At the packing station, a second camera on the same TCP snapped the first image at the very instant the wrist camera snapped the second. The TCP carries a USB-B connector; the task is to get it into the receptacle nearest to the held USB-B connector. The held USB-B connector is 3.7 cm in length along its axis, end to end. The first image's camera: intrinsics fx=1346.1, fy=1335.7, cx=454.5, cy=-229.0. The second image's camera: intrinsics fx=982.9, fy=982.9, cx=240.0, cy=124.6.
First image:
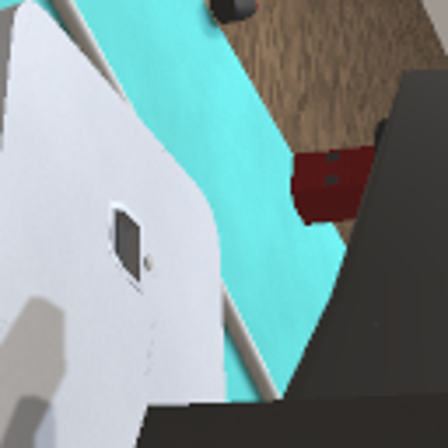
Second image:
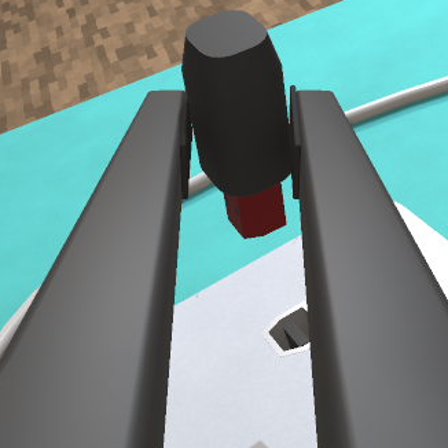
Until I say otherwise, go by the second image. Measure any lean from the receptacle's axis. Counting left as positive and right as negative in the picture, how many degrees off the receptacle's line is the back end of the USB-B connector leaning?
-7.9°
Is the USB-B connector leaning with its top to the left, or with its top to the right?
Top to the right
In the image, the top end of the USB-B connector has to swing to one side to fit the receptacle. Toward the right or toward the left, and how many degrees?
Toward the left, 7.9°
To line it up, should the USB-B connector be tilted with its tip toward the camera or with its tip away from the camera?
Tilt it 7.9° with its tip toward the camera.
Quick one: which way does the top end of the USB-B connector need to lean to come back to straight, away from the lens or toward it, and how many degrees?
Away from the lens, 7.9°
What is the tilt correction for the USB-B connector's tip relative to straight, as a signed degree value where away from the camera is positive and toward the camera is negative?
-7.9°
